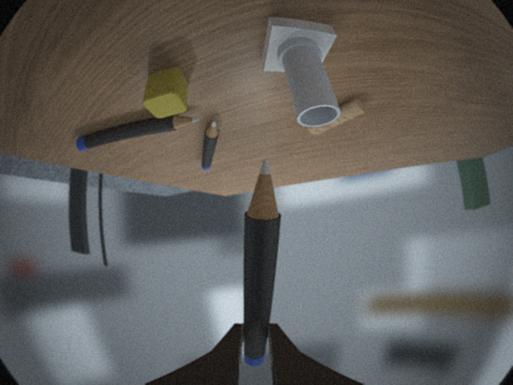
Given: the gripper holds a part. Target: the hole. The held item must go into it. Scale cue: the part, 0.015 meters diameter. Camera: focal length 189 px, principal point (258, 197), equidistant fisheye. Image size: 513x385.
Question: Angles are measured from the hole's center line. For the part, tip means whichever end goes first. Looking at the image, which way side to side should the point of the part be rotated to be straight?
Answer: Left

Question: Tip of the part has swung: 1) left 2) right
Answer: 2

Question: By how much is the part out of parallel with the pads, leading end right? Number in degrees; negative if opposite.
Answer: +1.9

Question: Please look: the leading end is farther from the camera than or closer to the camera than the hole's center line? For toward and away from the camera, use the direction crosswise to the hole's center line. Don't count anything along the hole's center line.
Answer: closer

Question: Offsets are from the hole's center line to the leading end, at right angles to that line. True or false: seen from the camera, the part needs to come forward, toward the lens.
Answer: False

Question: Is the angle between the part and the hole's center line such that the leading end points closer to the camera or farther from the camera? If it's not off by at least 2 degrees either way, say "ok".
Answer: closer

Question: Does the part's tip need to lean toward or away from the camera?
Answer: It needs to lean away from the camera.
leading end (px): (265, 159)
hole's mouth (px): (318, 116)
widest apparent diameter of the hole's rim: 38 px
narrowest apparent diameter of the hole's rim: 18 px
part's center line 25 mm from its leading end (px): (262, 221)
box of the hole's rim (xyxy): [300, 106, 337, 125]
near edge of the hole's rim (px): (319, 106)
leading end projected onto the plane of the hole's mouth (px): (259, 116)
